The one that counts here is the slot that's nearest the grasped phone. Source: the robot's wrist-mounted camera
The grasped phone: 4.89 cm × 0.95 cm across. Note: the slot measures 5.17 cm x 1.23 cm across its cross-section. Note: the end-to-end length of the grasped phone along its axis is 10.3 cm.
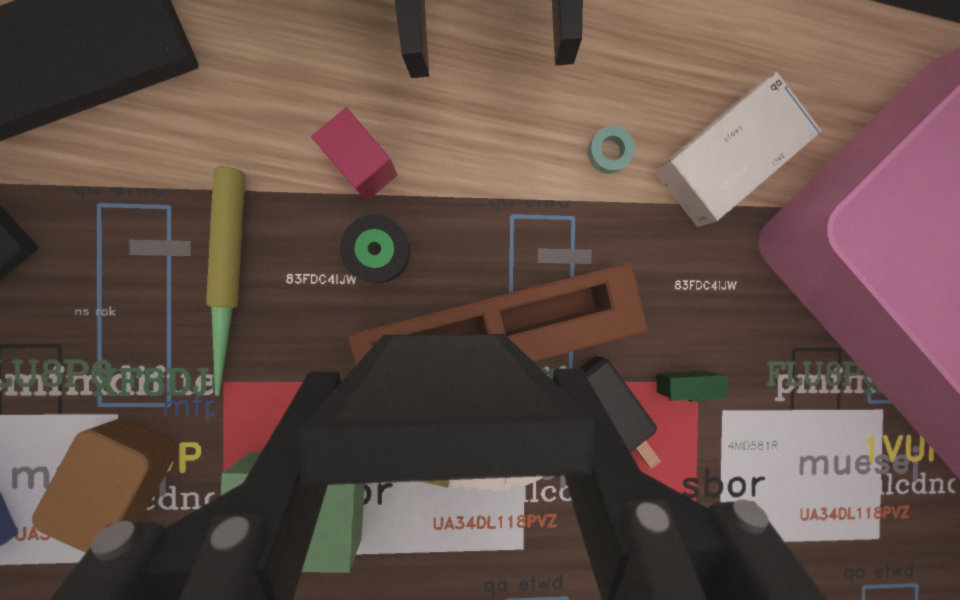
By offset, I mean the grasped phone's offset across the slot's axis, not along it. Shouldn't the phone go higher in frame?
No
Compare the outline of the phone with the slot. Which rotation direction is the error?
Clockwise
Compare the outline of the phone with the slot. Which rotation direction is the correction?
Counterclockwise
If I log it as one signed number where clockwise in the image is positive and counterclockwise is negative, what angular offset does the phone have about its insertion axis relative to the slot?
14°
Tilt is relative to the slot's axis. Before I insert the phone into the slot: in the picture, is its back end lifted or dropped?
Dropped
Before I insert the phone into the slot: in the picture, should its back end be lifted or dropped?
Lifted
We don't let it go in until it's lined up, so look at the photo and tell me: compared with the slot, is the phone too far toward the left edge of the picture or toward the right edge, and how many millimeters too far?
Toward the right edge, 6.0 mm
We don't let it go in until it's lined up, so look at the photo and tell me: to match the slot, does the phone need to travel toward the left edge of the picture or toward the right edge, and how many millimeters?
Toward the left edge, 6.0 mm
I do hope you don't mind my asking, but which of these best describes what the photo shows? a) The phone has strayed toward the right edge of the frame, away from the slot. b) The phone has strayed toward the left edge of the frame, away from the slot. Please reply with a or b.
a
